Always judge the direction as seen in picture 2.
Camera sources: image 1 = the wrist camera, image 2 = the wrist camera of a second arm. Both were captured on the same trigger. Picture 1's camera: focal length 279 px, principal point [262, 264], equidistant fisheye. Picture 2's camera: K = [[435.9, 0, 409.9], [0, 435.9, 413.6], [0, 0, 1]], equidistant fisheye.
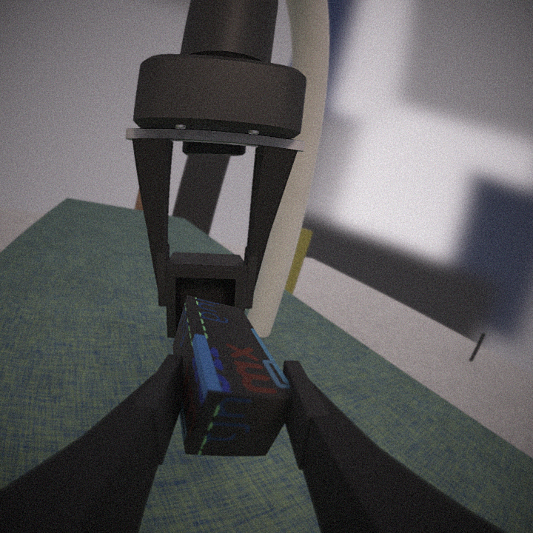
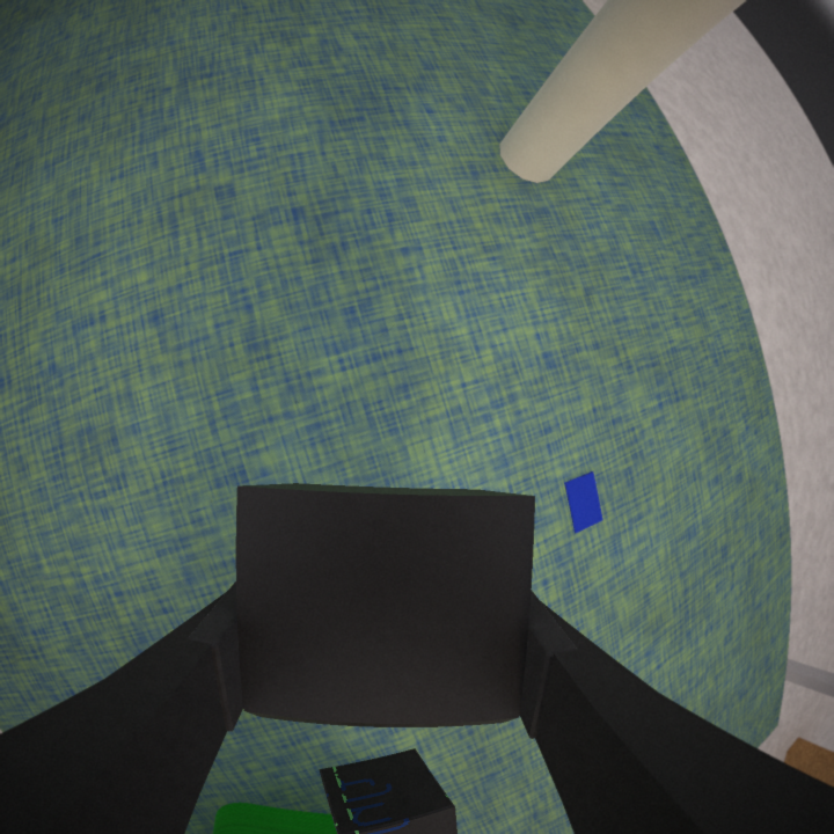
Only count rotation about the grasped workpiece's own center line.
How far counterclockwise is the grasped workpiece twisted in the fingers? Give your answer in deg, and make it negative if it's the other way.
16.7
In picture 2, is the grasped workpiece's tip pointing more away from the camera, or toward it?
toward
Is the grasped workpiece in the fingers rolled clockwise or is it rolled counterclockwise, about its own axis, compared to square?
counterclockwise
